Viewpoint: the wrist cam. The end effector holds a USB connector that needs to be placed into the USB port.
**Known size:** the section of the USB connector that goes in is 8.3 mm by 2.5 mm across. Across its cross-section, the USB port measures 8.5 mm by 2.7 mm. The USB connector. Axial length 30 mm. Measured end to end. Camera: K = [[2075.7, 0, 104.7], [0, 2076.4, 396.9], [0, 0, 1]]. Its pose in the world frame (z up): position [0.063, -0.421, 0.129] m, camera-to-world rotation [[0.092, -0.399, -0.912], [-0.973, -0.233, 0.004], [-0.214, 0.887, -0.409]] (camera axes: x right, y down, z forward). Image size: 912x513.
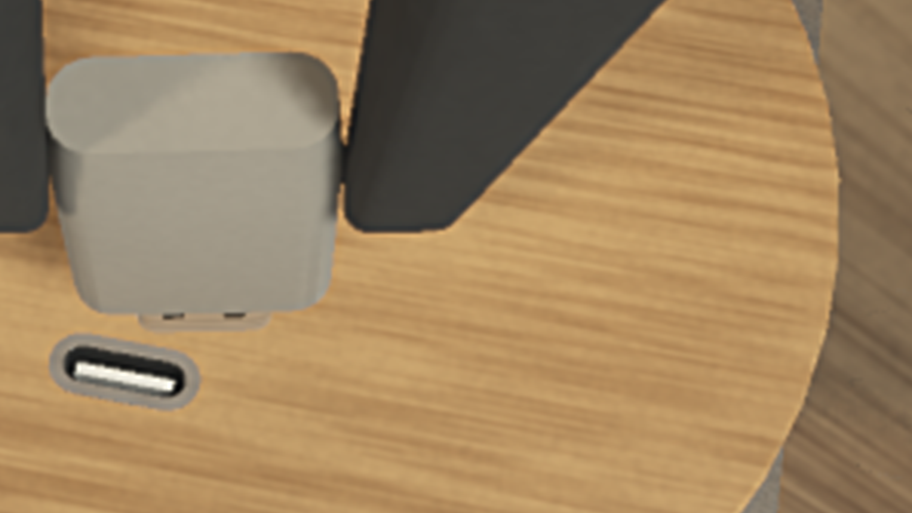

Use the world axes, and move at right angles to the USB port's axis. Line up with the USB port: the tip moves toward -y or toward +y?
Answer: +y
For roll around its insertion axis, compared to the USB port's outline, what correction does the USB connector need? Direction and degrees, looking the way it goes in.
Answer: Clockwise 12°
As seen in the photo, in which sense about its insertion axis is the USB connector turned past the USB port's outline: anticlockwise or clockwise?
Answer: anticlockwise
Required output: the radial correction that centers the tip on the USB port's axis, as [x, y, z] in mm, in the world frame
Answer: [-0.6, 5.4, -1.5]
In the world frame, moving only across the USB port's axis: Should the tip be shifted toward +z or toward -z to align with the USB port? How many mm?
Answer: 2 mm -z
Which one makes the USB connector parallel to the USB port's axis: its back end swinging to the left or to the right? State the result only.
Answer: Right
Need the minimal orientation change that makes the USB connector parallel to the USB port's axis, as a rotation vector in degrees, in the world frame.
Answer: [-1, 8, -2]
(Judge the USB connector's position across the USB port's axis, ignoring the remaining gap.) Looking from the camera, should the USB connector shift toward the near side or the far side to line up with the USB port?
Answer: Far side
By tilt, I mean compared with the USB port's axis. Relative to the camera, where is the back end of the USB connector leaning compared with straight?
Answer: Toward the camera
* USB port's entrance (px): [124, 371]
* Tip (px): [204, 313]
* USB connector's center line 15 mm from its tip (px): [199, 220]
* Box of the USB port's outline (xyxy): [62, 345, 186, 398]
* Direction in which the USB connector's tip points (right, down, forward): [0.07, 0.30, 0.95]
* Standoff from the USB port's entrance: 14 mm
